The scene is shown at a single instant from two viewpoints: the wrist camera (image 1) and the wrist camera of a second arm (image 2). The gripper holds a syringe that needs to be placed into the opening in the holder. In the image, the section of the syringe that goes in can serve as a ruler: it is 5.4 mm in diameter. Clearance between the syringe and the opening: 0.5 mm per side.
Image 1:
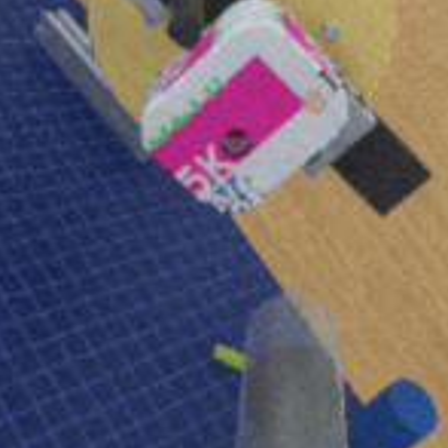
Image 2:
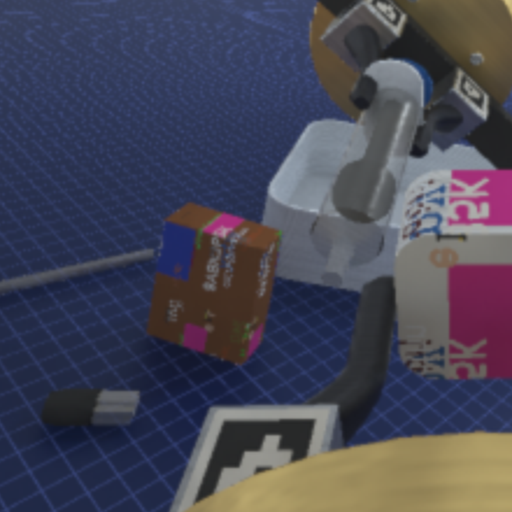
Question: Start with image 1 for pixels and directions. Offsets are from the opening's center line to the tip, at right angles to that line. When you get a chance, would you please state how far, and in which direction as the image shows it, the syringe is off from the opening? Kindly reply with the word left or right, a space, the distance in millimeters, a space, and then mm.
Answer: right 9 mm
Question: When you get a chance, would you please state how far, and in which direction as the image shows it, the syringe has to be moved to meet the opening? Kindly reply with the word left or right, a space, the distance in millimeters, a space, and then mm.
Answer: left 9 mm
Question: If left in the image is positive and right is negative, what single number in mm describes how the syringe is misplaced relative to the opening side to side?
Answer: -9 mm
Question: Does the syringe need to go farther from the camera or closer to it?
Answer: Closer to the camera, by 31 mm.
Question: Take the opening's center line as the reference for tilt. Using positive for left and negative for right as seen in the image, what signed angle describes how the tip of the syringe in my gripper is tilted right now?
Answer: -4°
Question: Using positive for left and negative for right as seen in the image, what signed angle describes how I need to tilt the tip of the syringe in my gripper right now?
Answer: 4°
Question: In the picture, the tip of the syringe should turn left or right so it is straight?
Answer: left
